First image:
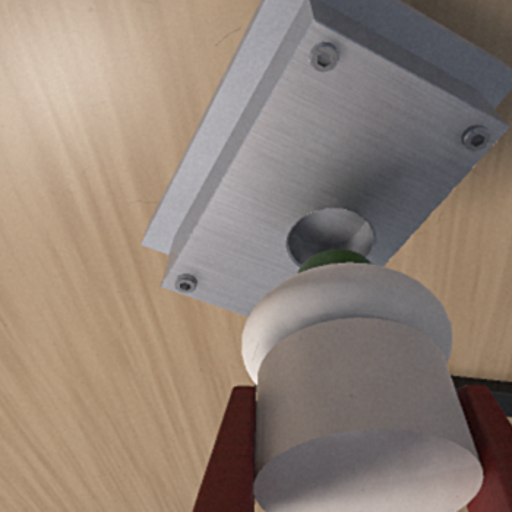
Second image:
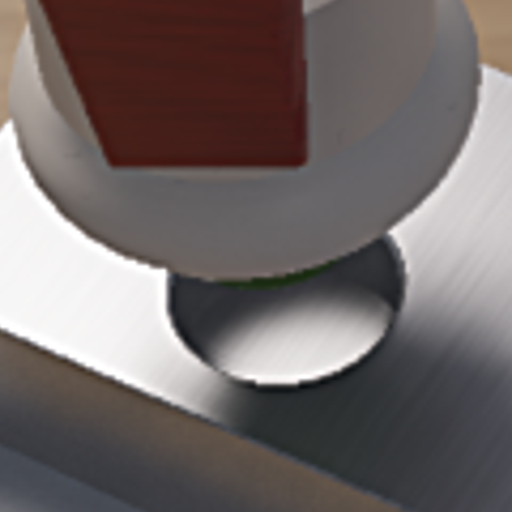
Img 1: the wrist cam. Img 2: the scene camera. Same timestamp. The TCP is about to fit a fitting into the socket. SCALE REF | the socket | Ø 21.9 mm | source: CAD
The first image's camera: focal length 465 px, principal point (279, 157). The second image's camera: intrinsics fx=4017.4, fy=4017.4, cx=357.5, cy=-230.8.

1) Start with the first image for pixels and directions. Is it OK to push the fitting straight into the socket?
Yes. It's lined up and straight, so guide it straight in.

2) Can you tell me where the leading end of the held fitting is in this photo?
(335, 277)

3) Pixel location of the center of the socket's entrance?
(331, 243)

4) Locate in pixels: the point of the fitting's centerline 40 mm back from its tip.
(362, 460)

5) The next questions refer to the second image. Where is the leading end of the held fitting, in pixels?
(265, 213)

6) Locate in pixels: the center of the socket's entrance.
(284, 285)

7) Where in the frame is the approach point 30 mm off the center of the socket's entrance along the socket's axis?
(254, 74)

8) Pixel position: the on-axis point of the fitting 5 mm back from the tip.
(260, 178)

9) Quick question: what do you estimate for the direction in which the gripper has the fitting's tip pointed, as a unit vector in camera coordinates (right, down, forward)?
[0.08, 0.72, 0.69]

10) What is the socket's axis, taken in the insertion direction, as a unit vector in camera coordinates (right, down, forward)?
[0.08, 0.72, 0.69]

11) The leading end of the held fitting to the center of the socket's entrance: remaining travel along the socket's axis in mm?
11 mm

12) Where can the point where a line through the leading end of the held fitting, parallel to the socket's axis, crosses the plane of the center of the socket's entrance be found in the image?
(276, 285)

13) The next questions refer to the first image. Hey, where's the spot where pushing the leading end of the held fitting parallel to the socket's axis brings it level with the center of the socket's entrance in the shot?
(331, 246)
